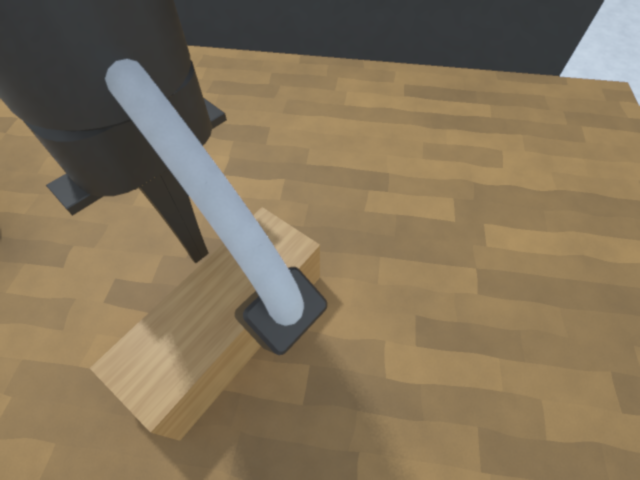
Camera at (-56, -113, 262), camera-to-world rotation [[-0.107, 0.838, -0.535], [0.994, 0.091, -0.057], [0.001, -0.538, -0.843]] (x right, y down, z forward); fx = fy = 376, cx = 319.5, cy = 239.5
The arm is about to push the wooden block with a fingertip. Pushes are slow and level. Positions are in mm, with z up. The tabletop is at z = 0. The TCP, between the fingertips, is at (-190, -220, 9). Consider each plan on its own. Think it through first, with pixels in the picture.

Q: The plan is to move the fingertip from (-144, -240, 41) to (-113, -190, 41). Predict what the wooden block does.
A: Center of mass: (224, 315)
Path: (137, 292) to (201, 348)
Looking along the push, its line passes 25 mm right of the center of mass.
Pushing on the right turns it counterclockwise.
Answer: It slides, and turns counterclockwise by about 25° (seen from above).

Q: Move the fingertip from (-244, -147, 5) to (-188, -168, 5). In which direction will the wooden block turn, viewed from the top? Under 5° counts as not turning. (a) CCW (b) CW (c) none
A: Center of mass: (224, 315)
Path: (303, 213) to (267, 269)
Looking along the push, its line passes 1 mm left of the center of mass.
That leaves almost no lever to turn it.
Answer: c
